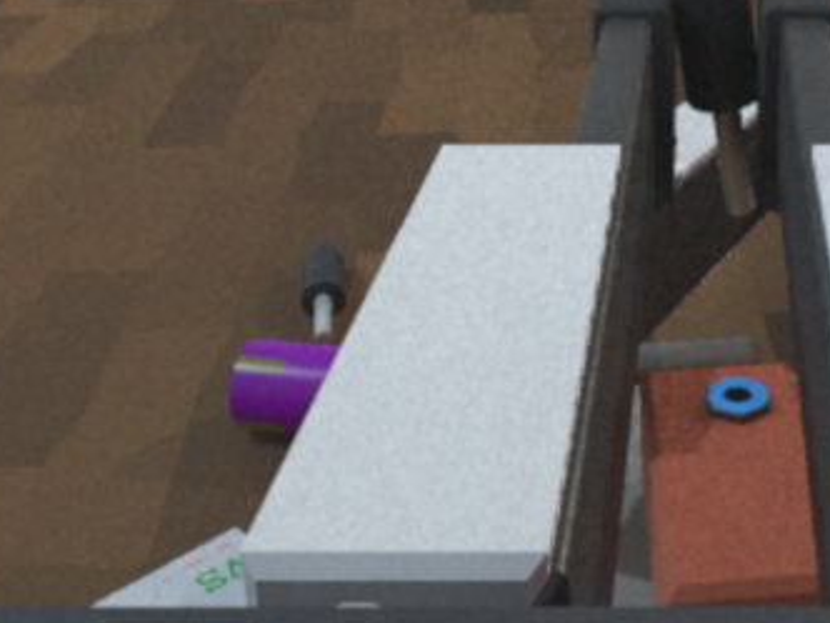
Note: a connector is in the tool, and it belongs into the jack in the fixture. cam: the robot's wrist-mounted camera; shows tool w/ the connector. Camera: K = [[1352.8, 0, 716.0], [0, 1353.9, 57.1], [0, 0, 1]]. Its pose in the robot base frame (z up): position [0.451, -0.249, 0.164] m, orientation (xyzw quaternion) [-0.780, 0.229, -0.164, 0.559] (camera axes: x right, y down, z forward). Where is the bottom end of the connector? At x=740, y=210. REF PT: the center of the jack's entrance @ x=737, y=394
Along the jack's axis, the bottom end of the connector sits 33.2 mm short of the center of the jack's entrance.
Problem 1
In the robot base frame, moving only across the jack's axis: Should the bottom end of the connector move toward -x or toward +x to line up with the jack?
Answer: +x

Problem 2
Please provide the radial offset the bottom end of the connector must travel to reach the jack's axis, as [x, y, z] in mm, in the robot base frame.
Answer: [2.8, 4.7, 0.0]

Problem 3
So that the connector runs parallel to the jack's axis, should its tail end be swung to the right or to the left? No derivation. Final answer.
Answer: right

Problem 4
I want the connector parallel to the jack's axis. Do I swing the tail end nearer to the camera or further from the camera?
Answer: further

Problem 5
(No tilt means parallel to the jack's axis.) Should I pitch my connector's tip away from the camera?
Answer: No.

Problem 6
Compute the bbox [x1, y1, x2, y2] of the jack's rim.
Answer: [722, 386, 752, 403]

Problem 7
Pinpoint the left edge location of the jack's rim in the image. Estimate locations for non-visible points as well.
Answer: x=722, y=394

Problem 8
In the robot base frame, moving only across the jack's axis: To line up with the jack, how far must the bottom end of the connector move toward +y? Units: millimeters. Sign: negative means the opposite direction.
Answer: 4.7

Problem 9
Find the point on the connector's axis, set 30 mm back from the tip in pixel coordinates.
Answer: x=712, y=14

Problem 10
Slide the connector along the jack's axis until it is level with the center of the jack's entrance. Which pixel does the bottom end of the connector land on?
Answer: x=739, y=415

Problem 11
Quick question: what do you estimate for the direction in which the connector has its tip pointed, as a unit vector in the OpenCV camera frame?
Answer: [0.13, 0.90, 0.42]

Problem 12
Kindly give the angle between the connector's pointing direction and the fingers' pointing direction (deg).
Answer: 84°

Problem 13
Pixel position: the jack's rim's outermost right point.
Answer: x=752, y=395

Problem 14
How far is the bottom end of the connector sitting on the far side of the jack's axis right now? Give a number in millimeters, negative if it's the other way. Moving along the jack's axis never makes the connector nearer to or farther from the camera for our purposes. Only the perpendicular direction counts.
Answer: -5.5
